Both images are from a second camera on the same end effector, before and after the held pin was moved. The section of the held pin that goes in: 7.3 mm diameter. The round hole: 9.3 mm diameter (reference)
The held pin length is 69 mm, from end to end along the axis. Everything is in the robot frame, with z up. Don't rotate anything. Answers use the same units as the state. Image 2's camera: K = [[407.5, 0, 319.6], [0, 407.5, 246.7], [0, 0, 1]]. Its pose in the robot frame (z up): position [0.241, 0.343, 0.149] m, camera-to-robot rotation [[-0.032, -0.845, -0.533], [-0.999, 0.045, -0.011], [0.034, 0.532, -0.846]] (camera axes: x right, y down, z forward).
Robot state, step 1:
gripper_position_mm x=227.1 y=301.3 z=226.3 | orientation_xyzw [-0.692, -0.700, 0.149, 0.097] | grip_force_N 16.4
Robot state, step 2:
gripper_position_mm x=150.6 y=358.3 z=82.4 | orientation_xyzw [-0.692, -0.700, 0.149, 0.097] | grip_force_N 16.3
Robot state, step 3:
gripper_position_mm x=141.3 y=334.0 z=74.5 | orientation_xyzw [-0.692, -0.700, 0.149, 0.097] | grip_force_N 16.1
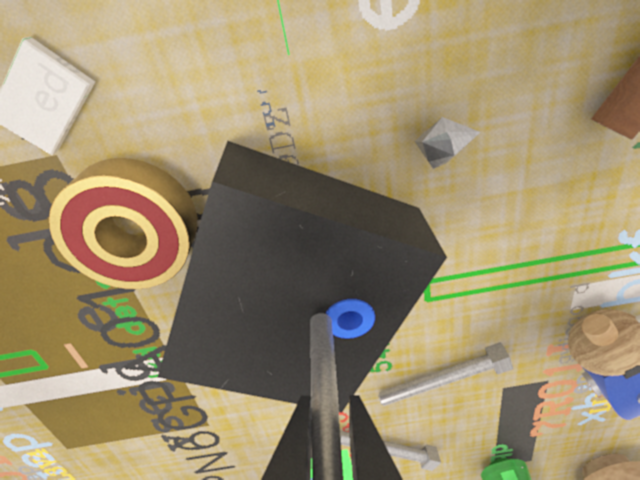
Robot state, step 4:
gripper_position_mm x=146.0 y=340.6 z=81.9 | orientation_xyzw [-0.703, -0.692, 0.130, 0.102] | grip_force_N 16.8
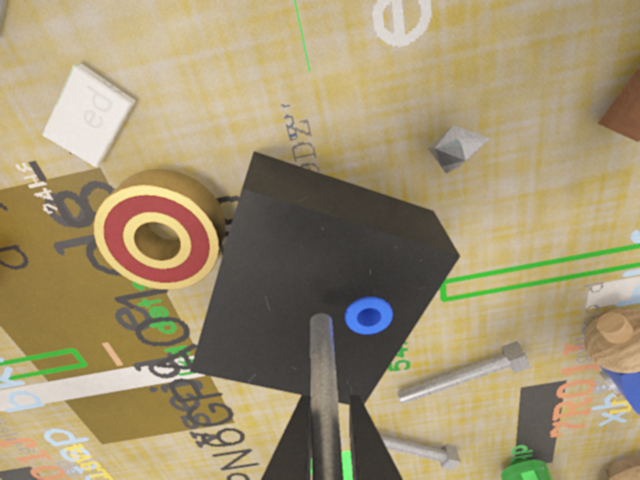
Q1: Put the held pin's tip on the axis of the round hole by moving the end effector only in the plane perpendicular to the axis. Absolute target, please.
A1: x=137.6 y=322.7 z=81.9
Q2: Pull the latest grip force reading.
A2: 16.8 N
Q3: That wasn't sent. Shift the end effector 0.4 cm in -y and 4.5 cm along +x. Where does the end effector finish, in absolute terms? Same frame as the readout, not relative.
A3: x=191.0 y=336.6 z=81.9
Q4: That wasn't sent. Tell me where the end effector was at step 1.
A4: x=227.1 y=301.3 z=226.3
